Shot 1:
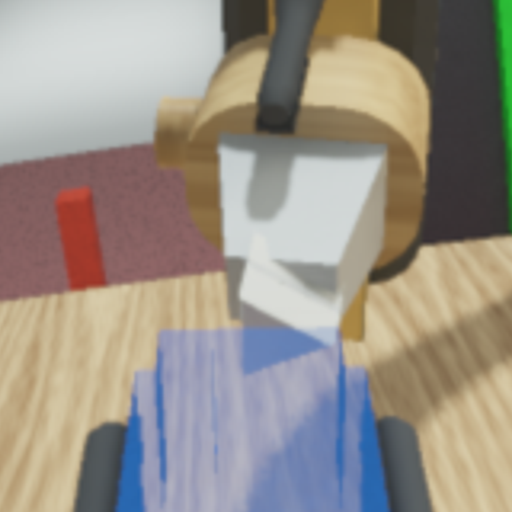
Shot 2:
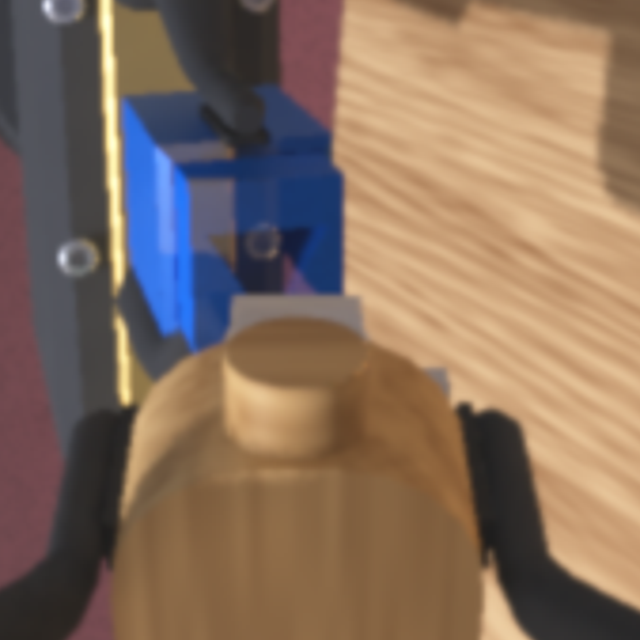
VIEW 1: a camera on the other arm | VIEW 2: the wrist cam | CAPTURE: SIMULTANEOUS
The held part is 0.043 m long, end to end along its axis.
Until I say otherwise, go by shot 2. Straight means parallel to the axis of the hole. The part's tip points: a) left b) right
b

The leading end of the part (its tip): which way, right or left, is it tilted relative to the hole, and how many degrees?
Right, 13°

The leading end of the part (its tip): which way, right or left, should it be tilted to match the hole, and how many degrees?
Left, 13°

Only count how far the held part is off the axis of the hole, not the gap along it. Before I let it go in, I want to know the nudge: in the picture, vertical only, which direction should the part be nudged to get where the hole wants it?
Up

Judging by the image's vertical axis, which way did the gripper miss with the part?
Down

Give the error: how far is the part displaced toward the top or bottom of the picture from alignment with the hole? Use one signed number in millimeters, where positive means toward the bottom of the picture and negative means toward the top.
+2 mm

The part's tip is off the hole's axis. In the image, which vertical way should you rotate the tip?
Down
